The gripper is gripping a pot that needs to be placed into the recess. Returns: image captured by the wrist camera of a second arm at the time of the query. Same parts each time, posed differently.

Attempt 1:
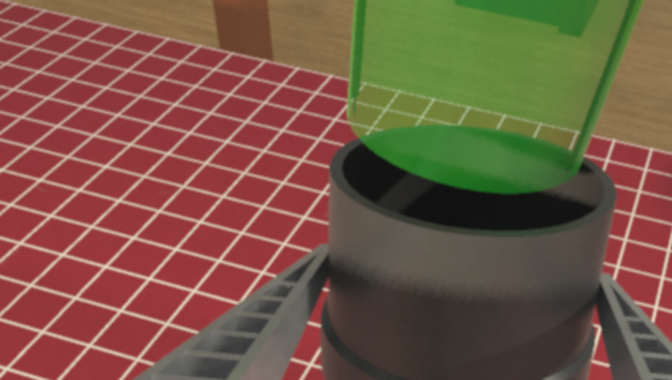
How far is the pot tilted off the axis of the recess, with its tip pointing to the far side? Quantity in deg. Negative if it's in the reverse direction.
6
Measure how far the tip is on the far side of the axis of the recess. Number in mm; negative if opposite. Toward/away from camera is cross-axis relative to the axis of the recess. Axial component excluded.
3.5
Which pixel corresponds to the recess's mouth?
(474, 173)

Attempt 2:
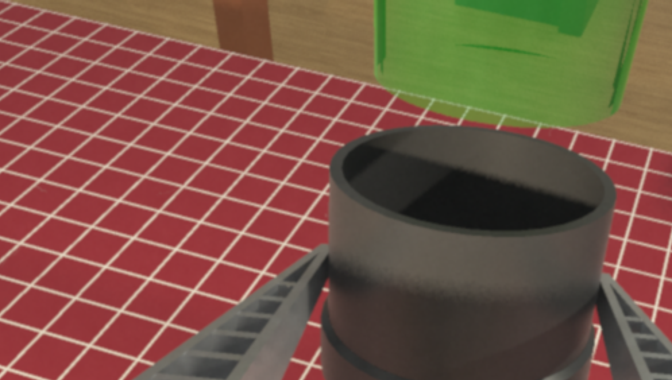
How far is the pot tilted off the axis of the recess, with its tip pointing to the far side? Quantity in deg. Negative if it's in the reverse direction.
1
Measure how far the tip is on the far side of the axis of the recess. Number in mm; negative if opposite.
2.6
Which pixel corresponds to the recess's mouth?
(474, 173)

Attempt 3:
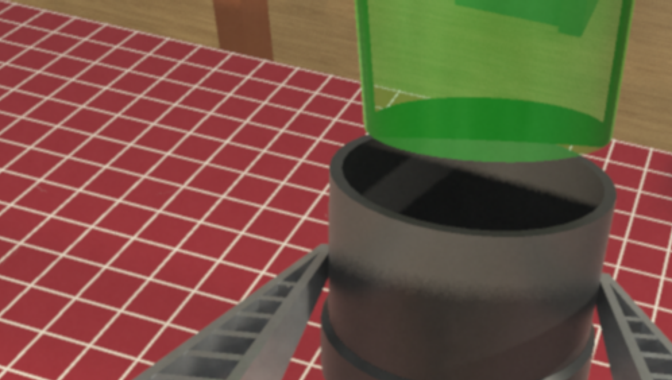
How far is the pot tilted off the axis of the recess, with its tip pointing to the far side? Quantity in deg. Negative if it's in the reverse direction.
-5
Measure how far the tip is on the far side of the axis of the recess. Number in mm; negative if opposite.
-1.5
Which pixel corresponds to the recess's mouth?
(474, 173)

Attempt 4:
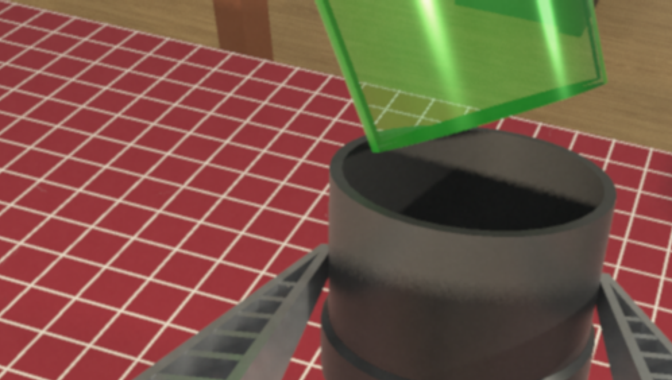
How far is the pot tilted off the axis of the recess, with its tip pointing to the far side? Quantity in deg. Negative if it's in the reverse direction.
-15
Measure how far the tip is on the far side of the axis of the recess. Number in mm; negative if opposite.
1.7
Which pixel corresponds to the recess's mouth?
(474, 173)

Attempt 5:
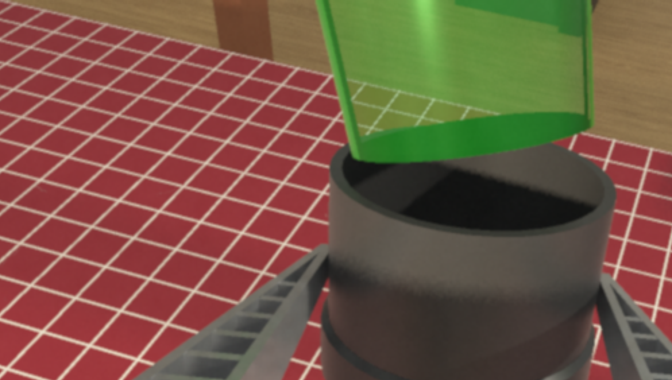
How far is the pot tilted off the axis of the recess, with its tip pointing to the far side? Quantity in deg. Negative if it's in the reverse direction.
-11
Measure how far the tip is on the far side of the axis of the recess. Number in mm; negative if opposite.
-0.2
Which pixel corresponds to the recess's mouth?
(474, 173)
